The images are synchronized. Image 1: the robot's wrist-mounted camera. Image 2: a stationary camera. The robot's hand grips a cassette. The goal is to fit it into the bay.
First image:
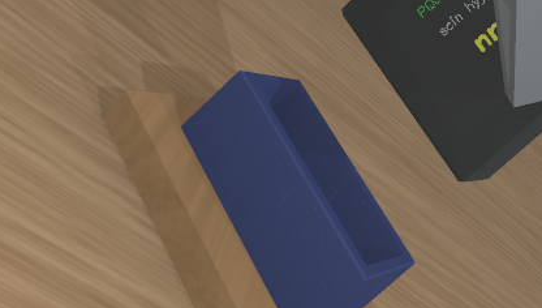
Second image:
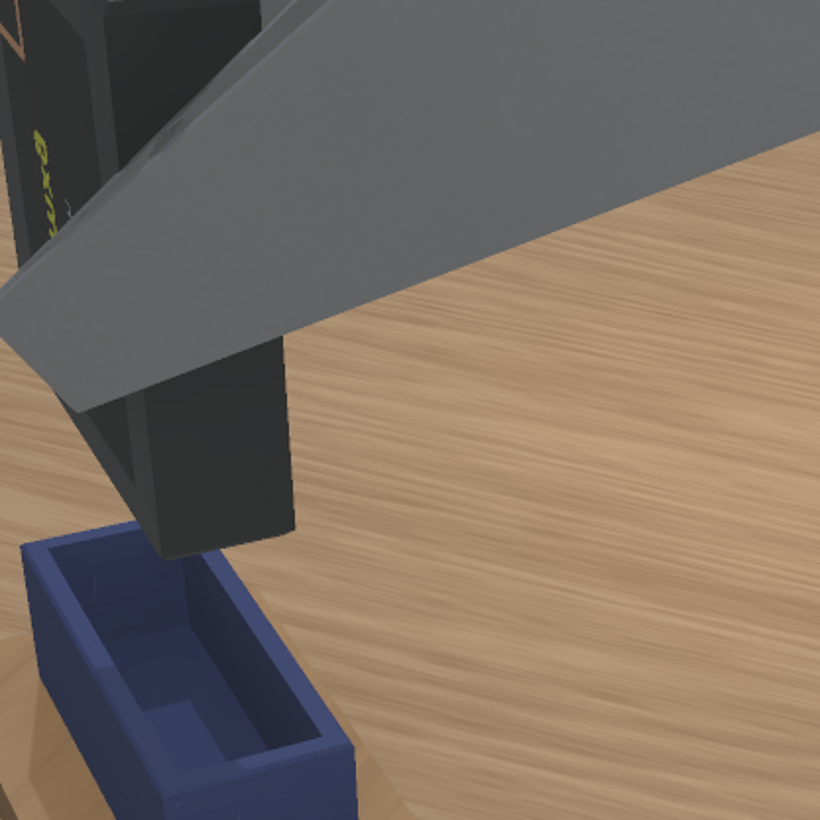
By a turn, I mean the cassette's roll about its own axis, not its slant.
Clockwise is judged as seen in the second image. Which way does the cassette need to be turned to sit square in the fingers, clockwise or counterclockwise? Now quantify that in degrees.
clockwise, 30°
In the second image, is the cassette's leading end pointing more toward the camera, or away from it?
away
